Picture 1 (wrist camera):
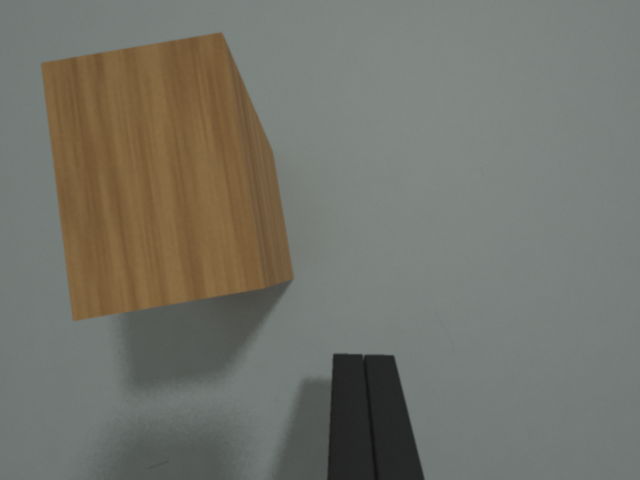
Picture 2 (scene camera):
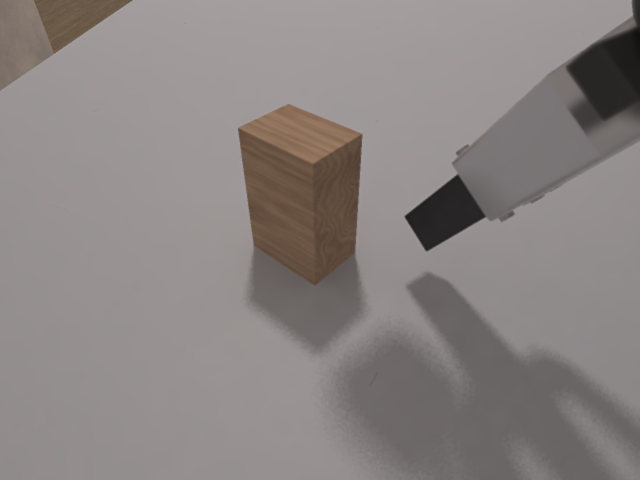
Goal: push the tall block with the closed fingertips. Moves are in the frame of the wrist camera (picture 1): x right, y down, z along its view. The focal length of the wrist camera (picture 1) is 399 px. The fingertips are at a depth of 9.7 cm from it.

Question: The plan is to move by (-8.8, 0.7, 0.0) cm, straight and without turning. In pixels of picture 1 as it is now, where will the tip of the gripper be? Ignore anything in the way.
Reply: (2, 410)

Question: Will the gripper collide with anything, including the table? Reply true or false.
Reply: false

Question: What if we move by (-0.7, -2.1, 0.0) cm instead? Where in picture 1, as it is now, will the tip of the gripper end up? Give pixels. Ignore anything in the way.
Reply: (334, 294)
